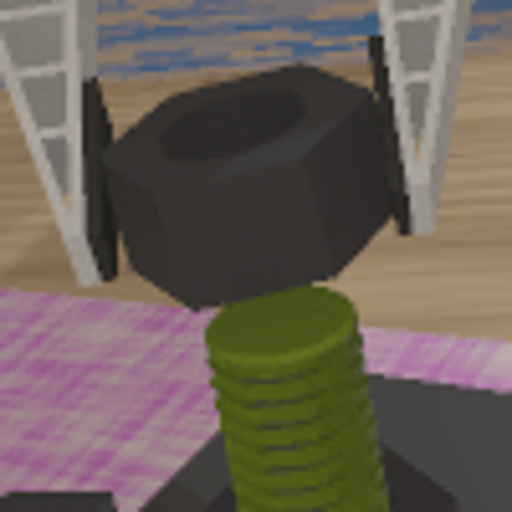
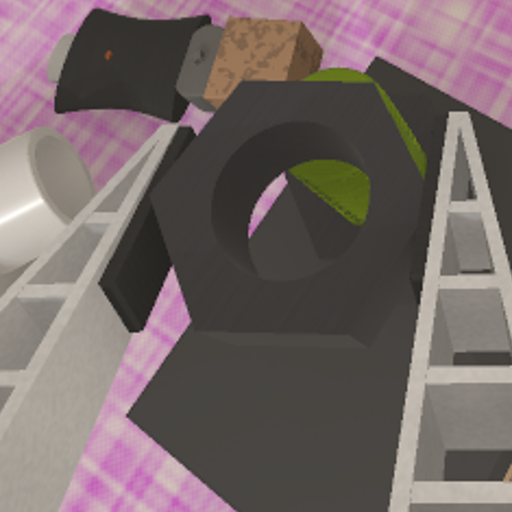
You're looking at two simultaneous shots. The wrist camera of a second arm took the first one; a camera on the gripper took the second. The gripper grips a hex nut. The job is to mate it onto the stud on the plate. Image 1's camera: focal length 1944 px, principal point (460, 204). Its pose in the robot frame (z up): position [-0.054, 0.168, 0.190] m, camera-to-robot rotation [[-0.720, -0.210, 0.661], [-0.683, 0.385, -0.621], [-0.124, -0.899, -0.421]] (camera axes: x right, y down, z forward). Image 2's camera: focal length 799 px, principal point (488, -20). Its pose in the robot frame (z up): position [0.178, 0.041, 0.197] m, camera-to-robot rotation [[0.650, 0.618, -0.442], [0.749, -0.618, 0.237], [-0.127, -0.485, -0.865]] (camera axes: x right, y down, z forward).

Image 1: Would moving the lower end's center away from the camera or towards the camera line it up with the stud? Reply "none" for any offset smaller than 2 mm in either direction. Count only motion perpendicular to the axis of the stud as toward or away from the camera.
towards
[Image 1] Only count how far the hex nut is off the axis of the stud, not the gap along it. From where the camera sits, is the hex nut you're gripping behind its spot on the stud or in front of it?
Behind
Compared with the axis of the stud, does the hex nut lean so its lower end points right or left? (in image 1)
right
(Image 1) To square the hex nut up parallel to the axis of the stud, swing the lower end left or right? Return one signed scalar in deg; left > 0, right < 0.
+6
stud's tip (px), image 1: (279, 319)
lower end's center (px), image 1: (268, 239)
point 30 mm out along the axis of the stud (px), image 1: (237, 96)
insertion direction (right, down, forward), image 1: [0.12, 0.90, 0.42]
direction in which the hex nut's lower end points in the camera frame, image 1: [0.23, 0.87, 0.43]
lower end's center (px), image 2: (317, 227)
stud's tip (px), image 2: (330, 121)
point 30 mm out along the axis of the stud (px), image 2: (260, 43)
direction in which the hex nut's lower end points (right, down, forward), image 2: [0.02, 0.49, 0.87]
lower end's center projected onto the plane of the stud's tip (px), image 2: (324, 231)
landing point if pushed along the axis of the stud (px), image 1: (271, 259)
